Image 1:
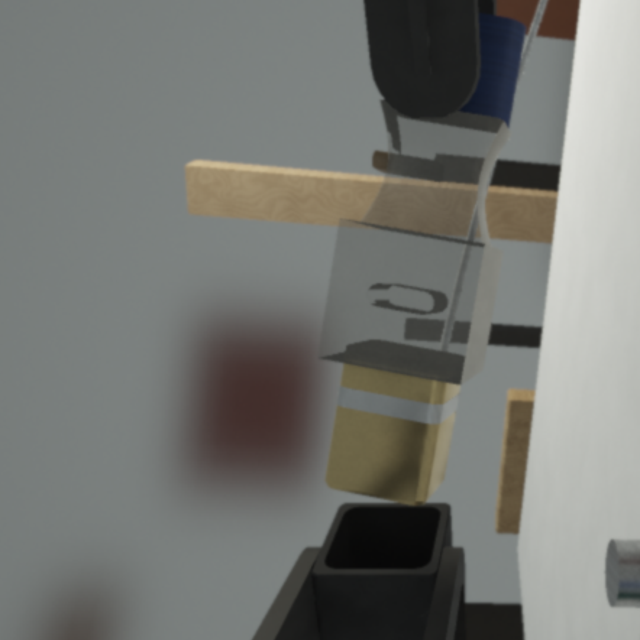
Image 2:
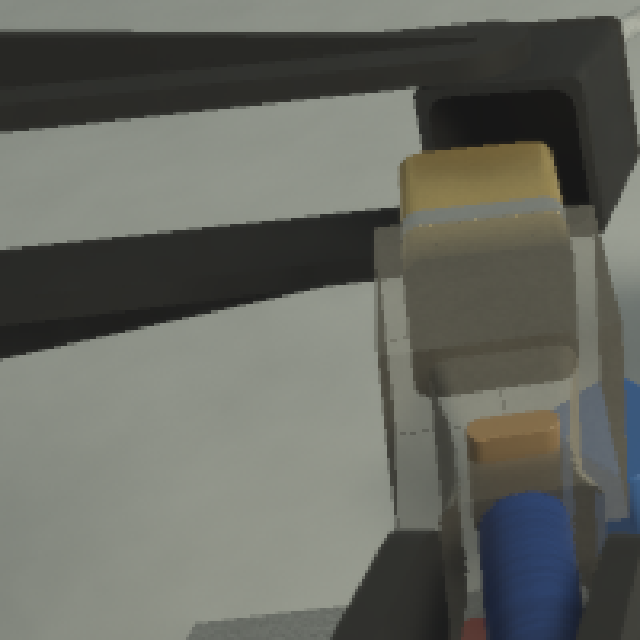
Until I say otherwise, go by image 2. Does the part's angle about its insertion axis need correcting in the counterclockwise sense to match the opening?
Yes.

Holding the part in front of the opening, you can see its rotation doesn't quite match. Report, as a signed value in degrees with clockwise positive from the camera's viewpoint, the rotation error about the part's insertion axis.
+6 degrees

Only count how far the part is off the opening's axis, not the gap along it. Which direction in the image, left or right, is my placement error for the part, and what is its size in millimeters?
Left, 1.2 mm

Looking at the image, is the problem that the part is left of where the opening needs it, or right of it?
It's left of it.

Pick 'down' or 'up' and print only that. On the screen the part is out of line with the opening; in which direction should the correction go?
up

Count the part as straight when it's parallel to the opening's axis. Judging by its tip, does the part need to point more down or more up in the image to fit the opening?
down

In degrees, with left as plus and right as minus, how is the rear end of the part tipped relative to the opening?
-18°

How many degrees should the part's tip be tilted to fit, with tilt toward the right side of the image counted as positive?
18°

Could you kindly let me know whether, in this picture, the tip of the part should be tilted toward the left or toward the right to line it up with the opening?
The tip should be tilted toward the right.
